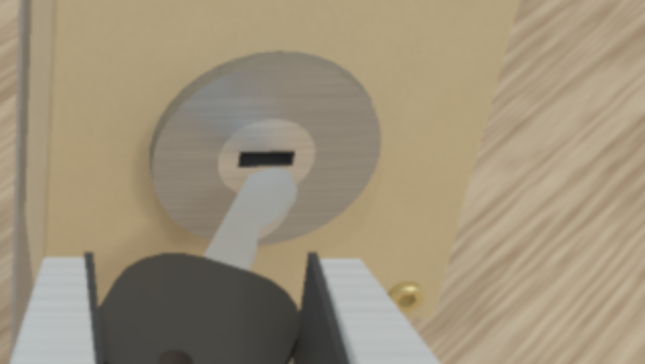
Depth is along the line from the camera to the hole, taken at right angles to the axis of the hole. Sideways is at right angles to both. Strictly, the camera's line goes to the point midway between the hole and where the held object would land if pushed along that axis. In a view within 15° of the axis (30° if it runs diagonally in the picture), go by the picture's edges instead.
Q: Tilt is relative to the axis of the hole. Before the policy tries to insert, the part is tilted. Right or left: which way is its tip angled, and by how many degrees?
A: Right, 27 degrees
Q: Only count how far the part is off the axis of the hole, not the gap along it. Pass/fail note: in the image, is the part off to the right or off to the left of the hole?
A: Off to the right
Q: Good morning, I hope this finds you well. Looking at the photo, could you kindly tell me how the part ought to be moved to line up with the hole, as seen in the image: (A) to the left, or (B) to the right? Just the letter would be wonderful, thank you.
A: A
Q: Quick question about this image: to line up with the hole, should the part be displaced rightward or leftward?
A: It should be displaced leftward.
